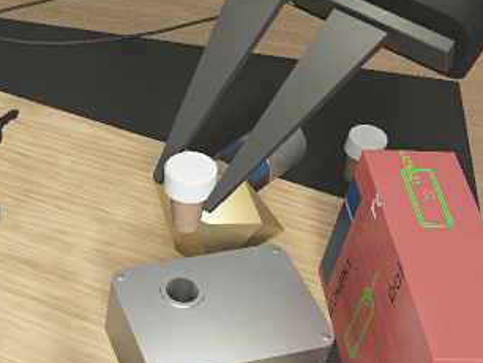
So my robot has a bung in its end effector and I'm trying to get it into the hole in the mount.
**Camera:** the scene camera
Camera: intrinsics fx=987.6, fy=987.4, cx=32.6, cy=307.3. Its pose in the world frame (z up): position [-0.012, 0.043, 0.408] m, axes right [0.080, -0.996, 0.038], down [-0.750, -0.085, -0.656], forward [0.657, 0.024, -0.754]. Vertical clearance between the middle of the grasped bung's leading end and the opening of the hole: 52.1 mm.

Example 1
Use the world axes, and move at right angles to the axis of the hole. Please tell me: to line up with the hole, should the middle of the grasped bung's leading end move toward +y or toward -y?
-y

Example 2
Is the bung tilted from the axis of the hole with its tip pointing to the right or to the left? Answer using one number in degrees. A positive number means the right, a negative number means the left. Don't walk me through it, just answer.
6

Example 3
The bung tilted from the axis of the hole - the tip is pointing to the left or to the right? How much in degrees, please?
Right, 6°

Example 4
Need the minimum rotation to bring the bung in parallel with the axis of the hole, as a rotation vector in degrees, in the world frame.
[5, -3, 0]

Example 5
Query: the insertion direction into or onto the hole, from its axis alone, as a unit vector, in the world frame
[0.00, 0.00, -1.00]

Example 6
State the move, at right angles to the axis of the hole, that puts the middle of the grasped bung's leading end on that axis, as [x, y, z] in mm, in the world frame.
[6.4, -6.2, 0.0]

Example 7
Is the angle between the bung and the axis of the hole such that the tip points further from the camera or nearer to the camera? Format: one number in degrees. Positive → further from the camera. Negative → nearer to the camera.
-2

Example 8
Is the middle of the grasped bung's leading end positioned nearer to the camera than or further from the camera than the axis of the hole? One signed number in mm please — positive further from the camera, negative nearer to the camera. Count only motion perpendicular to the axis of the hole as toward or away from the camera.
-7

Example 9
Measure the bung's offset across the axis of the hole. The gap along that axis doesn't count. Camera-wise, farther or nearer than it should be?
Nearer

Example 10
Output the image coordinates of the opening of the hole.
x=182, y=290

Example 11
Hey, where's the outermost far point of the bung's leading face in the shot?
x=188, y=215

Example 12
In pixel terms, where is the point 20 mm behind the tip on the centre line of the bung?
x=189, y=190

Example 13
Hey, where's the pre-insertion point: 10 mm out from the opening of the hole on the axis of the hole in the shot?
x=185, y=276

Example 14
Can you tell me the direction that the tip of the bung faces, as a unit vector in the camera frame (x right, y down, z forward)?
[0.05, 0.70, 0.71]

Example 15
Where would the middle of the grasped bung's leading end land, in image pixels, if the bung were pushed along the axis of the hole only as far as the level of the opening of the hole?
x=170, y=298
